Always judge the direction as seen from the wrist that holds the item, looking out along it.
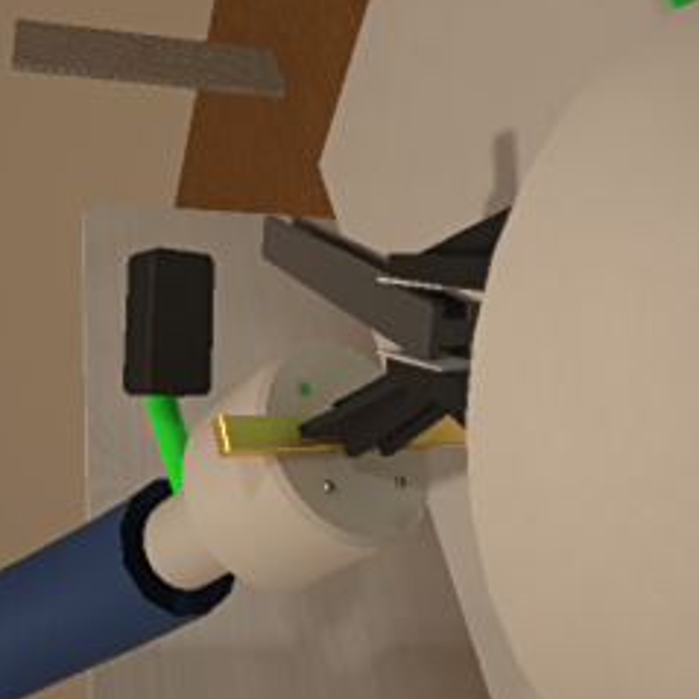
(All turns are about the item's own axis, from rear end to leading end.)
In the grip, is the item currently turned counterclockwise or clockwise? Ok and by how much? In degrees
0.0°

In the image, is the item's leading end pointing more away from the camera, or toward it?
away
